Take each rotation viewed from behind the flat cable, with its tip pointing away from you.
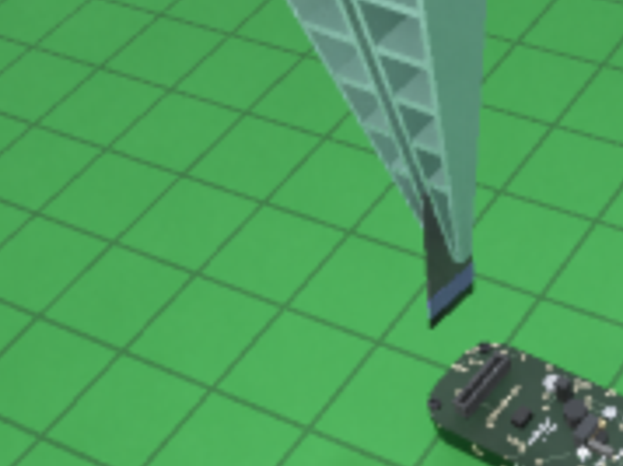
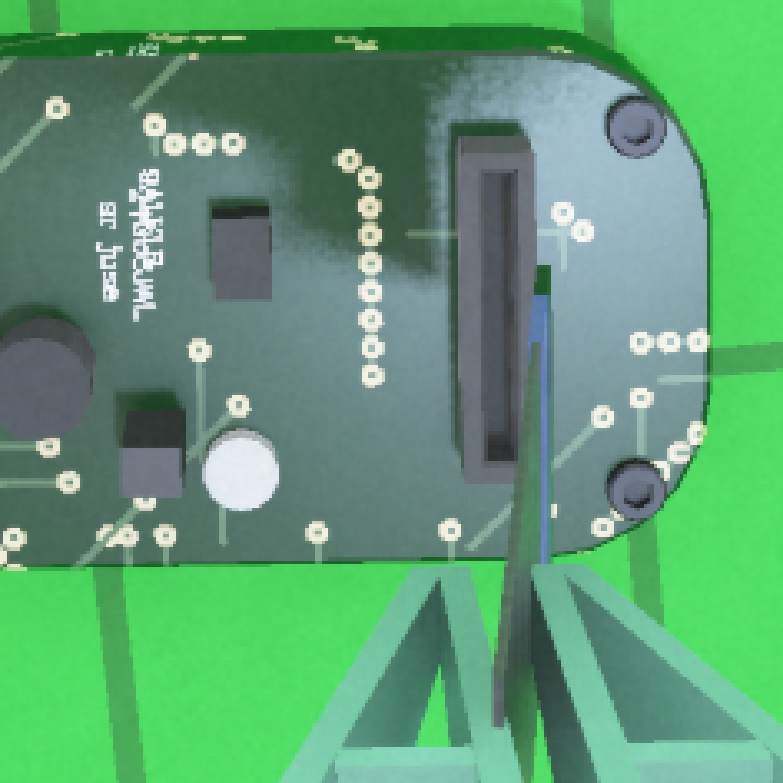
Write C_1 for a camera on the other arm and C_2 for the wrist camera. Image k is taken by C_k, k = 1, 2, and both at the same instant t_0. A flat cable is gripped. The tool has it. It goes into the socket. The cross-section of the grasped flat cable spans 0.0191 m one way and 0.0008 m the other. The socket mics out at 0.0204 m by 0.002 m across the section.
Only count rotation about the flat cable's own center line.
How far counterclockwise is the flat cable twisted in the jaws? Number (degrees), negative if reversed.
1
